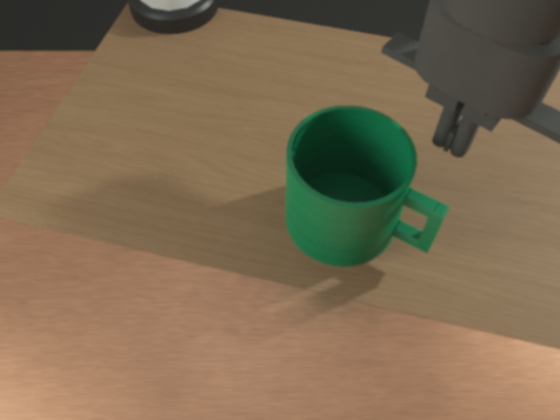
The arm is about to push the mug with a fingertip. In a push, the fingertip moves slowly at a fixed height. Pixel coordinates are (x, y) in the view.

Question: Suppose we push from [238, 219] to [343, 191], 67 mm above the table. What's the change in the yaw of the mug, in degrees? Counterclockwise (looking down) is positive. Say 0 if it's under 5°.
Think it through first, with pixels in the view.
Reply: In the view, it goes mostly right.
The center of mass is at [351, 196]. Projected to the push's height, it's at [357, 167].
The push's line passes below the center of mass.
Pushing right, below the center of mass, turns it counterclockwise.
Answer: 17
